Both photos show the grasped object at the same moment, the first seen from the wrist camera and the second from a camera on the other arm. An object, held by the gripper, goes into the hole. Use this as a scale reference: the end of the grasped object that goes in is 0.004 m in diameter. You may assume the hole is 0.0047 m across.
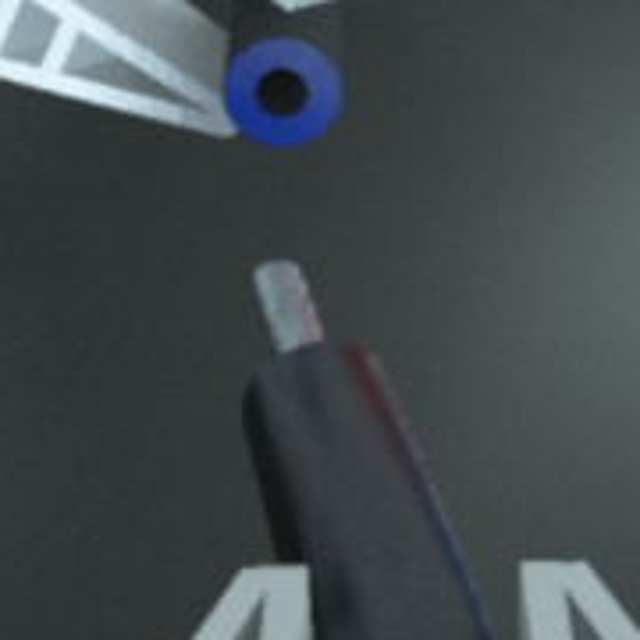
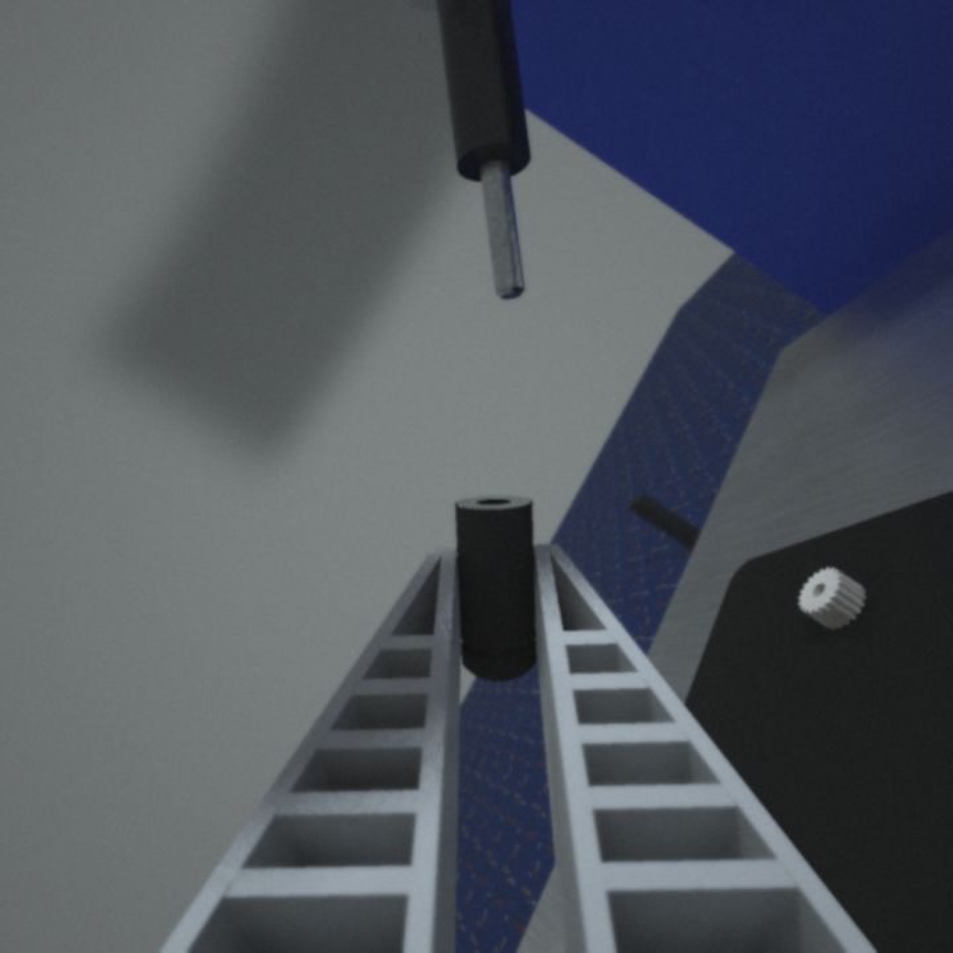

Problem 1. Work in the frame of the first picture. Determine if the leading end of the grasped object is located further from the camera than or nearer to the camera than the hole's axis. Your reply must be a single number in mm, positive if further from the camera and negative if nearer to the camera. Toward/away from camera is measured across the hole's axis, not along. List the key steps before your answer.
The first picture: tip at [276, 280], hole at [281, 92]
The second picture: tip at [511, 296], hole at [493, 502]
Let g be the gap along the axis, d the offset away from the first picture's camera, and s the offset to the right in the first picture
s ≈ 0.4 mm
In the first picture it looks 13.9 mm out along the axis: 0.38 g + 0.93 d = 13.9
In the second picture it looks 27.4 mm out along the axis: 0.98 g + 0.07 d + 0.17 s = 27.4
Solving: g = 27.6 mm, d = 3.7 mm
So: +3.7

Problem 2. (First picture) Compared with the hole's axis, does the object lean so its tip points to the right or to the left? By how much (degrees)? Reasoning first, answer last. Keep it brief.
Tip at [276, 280]
30 mm back along its center line: [353, 515]
If it were straight, that would be at [262, 527]
The difference has a component of 89.8 px to the right
At about 17.08 px/mm, that's 89.8 / 17.08 = 5.3 mm
Its back end leans asin(5.3 / 30) = 10° that way, so its tip points to the left
So: 10° left

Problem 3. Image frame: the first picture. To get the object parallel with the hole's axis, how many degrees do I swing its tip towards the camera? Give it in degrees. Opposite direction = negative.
+2
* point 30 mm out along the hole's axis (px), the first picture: [272, 252]
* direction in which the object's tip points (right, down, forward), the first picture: [-0.19, -0.46, 0.87]
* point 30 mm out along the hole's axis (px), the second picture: [485, 275]
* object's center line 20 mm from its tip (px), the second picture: [491, 148]
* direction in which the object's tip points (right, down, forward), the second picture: [0.13, 0.99, -0.01]
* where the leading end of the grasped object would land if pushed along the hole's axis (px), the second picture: [516, 499]
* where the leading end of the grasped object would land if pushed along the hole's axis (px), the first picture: [284, 131]

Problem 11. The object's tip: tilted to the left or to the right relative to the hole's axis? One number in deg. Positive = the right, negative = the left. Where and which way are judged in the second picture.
+6

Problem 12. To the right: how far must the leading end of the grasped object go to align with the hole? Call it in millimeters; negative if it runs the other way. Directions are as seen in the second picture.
-3.2

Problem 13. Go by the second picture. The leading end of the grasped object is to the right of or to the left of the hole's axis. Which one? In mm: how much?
3.2 mm right
